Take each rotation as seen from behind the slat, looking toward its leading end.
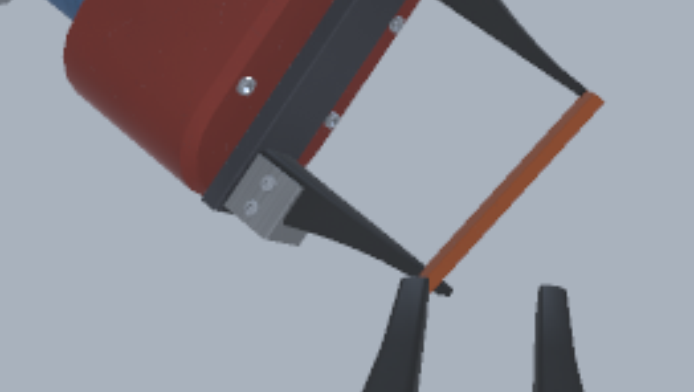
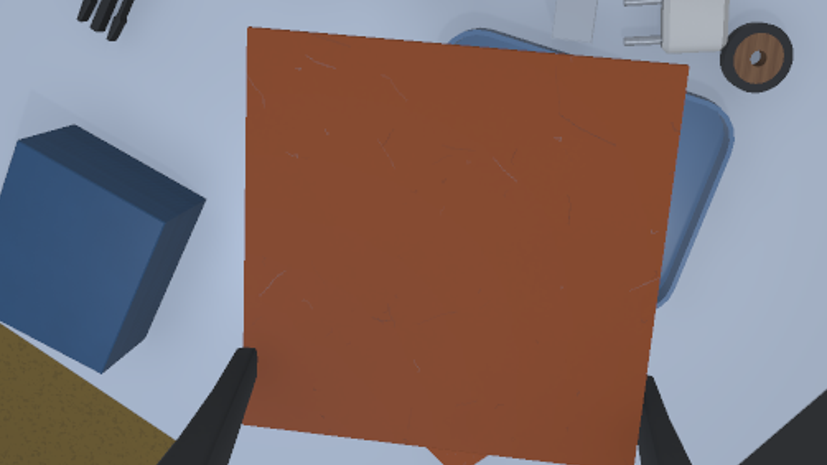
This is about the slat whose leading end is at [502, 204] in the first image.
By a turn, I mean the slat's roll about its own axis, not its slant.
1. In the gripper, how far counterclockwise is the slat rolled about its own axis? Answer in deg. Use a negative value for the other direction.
8
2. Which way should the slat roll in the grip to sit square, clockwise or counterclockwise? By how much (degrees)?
Clockwise, 8°
